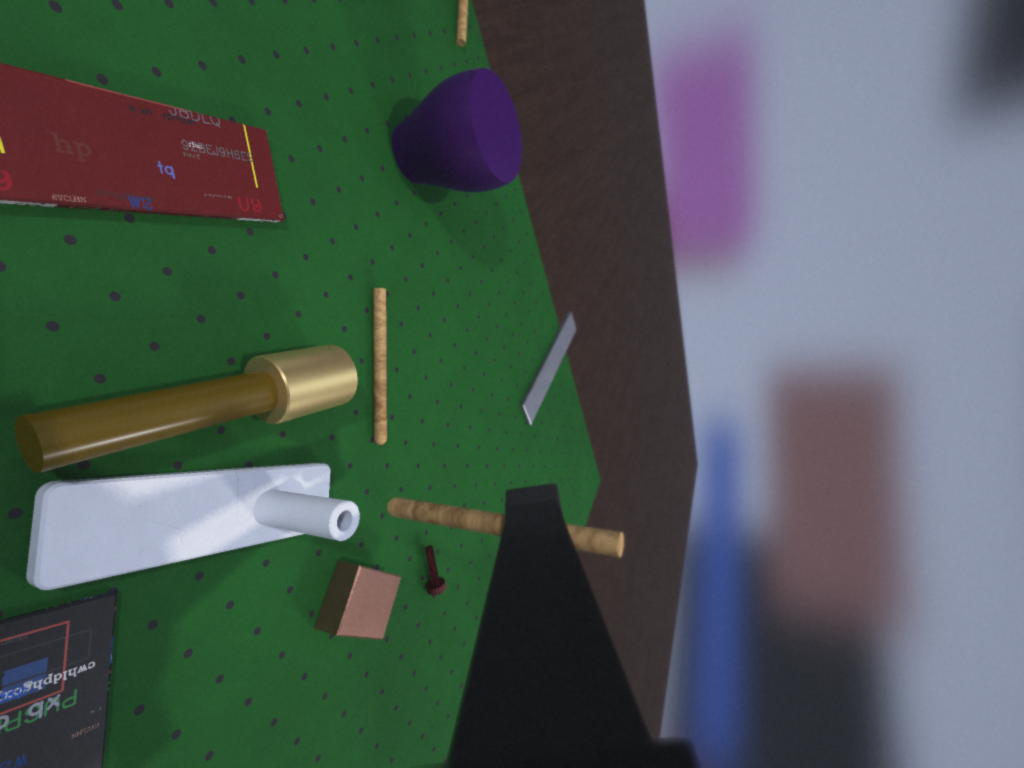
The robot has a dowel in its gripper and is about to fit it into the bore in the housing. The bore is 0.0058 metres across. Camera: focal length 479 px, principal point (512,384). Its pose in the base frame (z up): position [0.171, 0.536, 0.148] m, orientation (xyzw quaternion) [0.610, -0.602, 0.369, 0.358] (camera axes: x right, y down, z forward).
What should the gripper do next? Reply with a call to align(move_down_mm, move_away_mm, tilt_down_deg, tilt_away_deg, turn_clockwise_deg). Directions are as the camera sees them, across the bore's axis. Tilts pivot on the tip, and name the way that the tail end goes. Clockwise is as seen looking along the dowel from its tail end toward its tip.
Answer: align(5.9, -1.7, -1, -1, 0)
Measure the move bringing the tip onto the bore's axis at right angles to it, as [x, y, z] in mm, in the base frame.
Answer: [-5.1, 3.5, 0.0]
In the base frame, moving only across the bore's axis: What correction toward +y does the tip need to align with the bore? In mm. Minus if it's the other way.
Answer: +3.5
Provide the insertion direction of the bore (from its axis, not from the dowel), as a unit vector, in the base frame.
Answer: [0.00, 0.00, -1.00]
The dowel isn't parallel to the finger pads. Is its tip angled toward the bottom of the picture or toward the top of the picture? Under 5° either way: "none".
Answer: none
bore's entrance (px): (345,520)
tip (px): (389,506)
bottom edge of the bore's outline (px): (343,531)
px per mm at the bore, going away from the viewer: 2.5
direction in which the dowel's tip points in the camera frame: [-0.89, -0.01, 0.46]
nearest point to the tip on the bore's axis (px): (380,526)
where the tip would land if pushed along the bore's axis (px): (355,500)
